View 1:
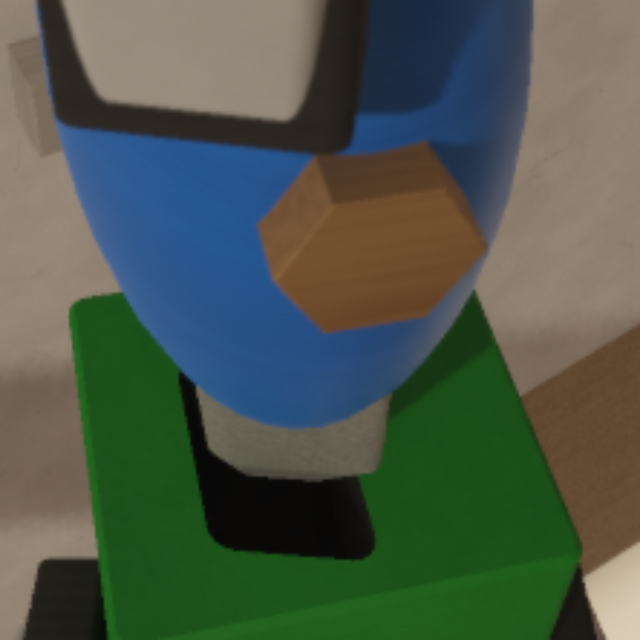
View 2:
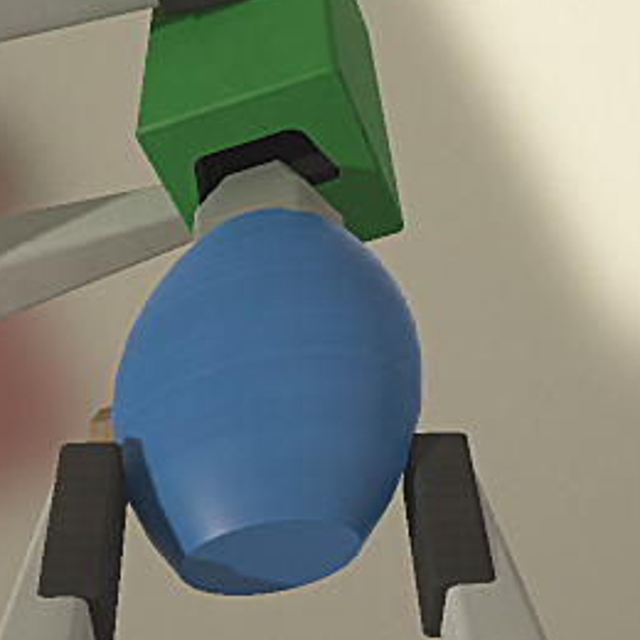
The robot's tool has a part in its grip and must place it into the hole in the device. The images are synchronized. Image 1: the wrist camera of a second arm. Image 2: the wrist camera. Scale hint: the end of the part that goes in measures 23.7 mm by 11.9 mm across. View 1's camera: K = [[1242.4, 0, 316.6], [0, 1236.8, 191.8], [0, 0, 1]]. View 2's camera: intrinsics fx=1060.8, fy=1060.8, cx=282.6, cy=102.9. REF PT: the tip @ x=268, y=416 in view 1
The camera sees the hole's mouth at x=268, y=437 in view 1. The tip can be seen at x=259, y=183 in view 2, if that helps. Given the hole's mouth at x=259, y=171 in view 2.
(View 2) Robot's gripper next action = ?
It's lined up and straight, so guide it straight in.
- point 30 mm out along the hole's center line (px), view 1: x=271, y=179
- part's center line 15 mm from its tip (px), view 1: x=270, y=296
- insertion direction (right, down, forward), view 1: [-0.04, 0.70, 0.71]
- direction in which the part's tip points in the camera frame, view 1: [-0.04, 0.70, 0.71]
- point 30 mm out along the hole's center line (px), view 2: x=262, y=307
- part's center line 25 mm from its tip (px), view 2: x=262, y=297
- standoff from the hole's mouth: 3.0 mm
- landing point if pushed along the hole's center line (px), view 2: x=259, y=171
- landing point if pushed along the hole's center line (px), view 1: x=267, y=437
